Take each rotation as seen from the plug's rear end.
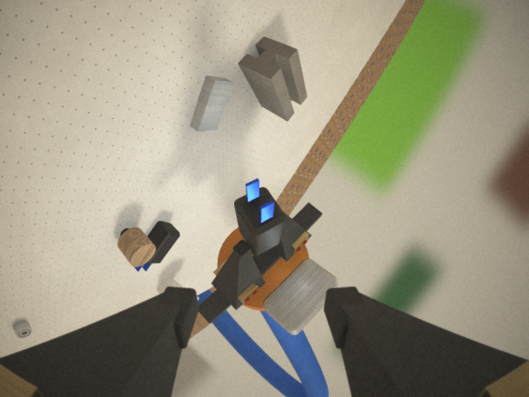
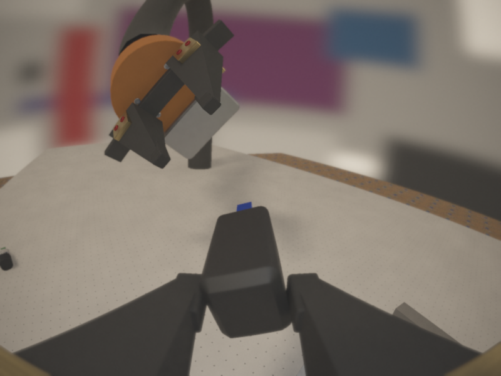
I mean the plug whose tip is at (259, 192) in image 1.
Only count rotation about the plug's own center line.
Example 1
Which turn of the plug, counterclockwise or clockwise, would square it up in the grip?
Clockwise
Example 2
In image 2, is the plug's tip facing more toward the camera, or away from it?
Away
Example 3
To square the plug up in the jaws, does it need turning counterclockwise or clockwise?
Clockwise
